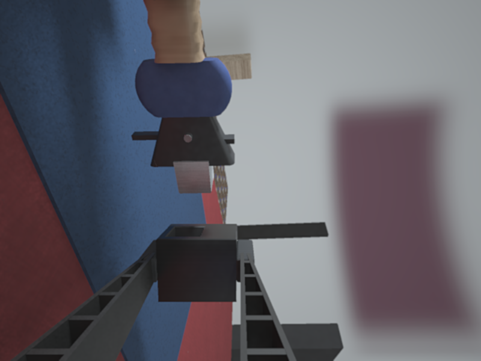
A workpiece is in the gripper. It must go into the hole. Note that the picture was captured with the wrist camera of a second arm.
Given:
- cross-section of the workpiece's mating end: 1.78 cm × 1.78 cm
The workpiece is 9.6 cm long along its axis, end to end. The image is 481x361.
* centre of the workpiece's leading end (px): (197, 184)
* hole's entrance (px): (186, 231)
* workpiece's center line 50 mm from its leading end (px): (185, 96)
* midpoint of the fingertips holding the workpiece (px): (176, 20)
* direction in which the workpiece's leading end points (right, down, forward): [0.01, 0.84, 0.55]

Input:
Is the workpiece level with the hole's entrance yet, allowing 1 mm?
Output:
no
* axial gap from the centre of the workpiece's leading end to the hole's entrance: 28 mm
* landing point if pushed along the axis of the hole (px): (198, 231)

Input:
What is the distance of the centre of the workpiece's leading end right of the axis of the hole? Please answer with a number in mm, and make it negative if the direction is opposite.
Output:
7

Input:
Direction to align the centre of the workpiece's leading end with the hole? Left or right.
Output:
left

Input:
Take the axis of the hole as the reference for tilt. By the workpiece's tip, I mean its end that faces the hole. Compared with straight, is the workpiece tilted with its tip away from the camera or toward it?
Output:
It's tilted with its tip away from the camera.

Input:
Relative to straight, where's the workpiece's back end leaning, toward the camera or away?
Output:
It's leaning toward the camera.

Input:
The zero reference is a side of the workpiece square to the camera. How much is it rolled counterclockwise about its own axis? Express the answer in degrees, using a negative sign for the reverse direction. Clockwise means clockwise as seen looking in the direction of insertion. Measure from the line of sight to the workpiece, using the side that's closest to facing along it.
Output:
-12

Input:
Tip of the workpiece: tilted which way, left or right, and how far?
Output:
6° to the right
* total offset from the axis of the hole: 7 mm
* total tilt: 27°
